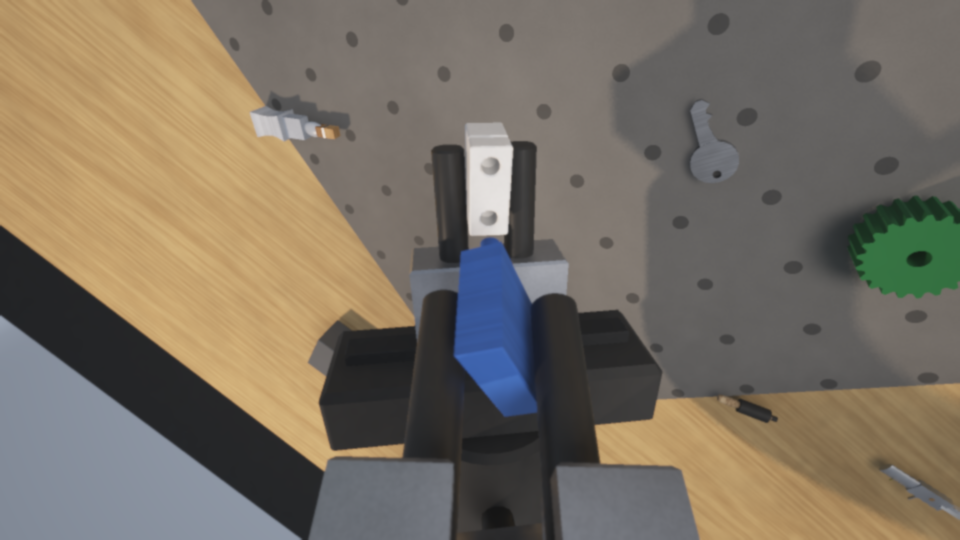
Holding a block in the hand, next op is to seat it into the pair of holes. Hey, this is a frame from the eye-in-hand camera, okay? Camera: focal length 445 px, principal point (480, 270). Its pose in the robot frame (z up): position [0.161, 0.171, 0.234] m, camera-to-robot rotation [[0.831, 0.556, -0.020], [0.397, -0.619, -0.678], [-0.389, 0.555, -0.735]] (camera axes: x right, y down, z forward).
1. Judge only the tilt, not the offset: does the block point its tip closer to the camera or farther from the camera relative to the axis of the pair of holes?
closer
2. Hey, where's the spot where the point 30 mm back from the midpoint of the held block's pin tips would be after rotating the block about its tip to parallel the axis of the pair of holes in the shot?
(520, 342)
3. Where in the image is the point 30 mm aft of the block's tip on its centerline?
(503, 361)
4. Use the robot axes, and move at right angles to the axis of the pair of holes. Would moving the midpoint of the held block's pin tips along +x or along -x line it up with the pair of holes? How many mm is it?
-x, 3 mm
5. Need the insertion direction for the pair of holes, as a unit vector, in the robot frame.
[-0.42, -0.22, -0.88]
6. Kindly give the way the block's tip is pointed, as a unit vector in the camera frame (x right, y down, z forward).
[0.02, -0.76, 0.66]
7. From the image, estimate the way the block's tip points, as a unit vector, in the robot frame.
[-0.42, 0.03, -0.91]
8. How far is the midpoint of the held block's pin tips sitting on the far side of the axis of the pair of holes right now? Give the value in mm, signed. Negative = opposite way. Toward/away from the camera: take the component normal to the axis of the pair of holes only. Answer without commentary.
+6
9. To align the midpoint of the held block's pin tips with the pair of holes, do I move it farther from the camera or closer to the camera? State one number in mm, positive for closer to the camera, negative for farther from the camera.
+6
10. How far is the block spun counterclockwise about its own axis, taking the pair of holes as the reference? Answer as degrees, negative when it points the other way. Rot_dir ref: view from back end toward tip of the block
+23
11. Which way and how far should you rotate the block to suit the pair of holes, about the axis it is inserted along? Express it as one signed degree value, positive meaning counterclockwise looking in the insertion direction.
-23°
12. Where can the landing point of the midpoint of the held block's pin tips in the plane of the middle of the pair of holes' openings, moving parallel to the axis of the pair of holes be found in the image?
(489, 212)
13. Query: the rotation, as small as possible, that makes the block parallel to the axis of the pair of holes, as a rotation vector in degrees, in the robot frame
[-13, 1, 6]
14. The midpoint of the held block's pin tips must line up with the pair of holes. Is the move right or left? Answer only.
right
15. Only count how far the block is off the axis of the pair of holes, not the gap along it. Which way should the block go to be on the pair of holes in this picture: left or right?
right
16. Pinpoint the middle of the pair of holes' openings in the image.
(490, 194)
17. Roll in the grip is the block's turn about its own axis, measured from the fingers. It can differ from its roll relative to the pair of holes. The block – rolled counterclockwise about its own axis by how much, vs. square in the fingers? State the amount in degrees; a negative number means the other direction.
+23
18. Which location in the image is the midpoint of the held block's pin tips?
(501, 264)
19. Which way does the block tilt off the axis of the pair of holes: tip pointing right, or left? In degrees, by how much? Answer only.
right, 9°
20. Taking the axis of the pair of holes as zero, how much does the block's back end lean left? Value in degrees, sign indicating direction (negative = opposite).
+9
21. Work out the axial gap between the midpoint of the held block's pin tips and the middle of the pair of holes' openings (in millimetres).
30 mm
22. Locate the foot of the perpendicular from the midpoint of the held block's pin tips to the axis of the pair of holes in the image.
(503, 244)
